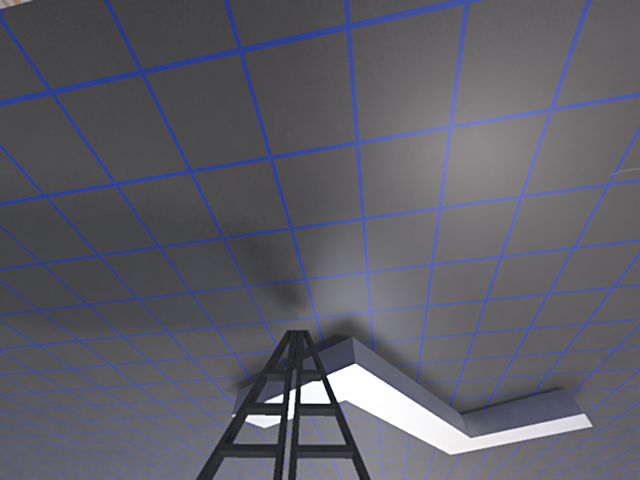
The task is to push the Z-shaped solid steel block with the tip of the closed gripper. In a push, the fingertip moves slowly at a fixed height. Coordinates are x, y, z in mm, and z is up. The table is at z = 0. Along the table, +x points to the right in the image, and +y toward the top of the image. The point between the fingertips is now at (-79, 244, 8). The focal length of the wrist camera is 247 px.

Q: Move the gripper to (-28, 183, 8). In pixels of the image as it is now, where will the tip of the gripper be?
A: (389, 395)

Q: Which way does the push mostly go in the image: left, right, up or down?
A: right

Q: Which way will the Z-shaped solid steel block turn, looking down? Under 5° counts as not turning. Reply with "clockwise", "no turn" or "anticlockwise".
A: no turn

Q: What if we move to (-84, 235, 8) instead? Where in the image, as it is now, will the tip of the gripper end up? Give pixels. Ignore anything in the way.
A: (287, 344)

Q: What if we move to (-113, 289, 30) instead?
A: (147, 306)

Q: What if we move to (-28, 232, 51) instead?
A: (445, 475)

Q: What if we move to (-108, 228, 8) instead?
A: (238, 354)
